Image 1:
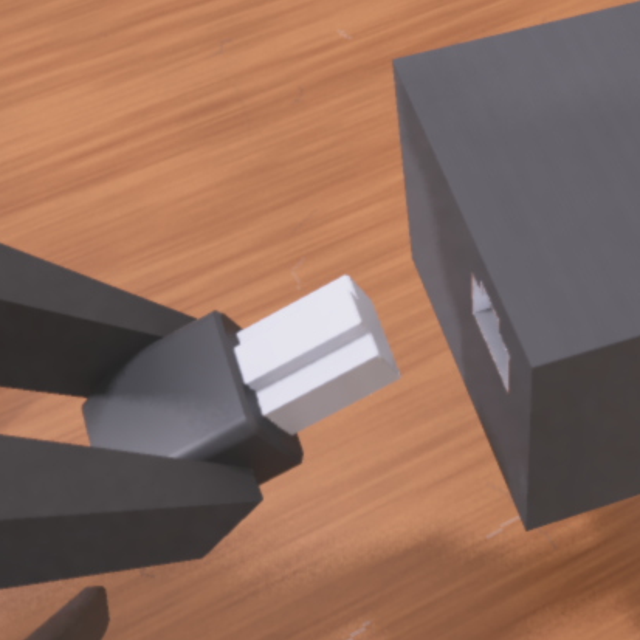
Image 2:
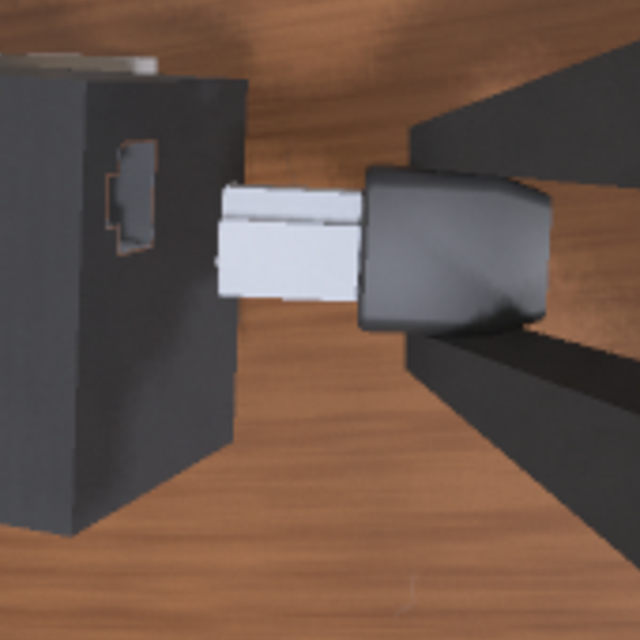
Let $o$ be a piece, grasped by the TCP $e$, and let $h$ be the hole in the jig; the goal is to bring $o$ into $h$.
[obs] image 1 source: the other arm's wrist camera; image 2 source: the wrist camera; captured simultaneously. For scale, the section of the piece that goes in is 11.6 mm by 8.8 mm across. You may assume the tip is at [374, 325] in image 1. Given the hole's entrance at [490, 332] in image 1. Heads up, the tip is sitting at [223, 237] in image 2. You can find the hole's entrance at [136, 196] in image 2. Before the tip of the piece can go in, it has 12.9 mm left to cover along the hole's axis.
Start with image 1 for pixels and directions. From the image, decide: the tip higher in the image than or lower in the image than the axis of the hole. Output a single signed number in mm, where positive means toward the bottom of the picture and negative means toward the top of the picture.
-4.4

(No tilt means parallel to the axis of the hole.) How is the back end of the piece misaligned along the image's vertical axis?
Tilted down

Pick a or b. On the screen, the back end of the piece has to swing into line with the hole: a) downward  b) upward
b

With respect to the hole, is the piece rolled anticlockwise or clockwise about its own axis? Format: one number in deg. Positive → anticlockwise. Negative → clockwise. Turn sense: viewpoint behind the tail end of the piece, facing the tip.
-3

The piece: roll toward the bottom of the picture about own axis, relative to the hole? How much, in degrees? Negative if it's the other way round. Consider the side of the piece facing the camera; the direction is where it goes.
3

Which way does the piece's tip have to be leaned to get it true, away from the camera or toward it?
Away

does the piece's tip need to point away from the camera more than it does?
yes
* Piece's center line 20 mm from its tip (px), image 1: [226, 404]
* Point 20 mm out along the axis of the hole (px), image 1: [325, 380]
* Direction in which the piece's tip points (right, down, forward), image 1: [0.89, -0.45, -0.12]
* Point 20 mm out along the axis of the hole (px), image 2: [296, 211]
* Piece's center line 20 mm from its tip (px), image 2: [406, 247]
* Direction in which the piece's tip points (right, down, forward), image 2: [-1.00, -0.05, -0.05]
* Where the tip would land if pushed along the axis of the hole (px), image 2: [120, 227]
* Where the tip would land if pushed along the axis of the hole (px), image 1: [480, 295]
